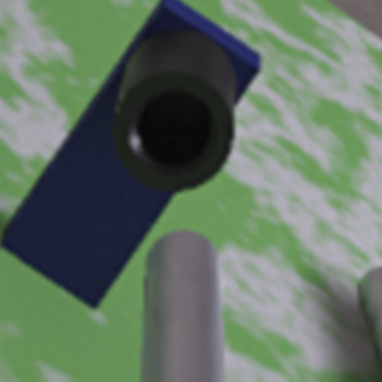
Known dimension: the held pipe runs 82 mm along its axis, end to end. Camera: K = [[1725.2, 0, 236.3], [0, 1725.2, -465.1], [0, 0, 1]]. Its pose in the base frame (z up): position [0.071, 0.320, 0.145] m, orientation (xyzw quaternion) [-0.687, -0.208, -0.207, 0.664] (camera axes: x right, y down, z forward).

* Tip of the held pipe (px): [182, 266]
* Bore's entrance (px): [173, 132]
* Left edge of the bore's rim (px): [136, 128]
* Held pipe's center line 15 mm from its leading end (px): [182, 343]
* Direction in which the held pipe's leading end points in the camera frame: [-0.03, -0.05, 1.00]
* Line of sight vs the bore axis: 21 degrees
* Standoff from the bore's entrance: 41 mm
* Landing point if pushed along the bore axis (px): [196, 118]

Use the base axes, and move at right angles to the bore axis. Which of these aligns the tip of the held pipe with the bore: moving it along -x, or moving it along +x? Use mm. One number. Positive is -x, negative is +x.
+1

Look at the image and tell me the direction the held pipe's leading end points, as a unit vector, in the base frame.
[-0.04, 1.00, -0.01]

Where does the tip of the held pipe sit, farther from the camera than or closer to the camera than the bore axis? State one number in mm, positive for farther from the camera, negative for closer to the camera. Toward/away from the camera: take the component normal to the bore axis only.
-2

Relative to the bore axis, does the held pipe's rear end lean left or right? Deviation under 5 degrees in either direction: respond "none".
none

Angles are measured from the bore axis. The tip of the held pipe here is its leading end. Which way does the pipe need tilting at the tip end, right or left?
Right

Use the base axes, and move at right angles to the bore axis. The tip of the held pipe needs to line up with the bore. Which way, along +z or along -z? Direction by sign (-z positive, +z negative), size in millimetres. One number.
+3

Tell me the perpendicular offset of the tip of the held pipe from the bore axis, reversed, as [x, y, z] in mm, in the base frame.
[-1.4, 0.0, -3.1]
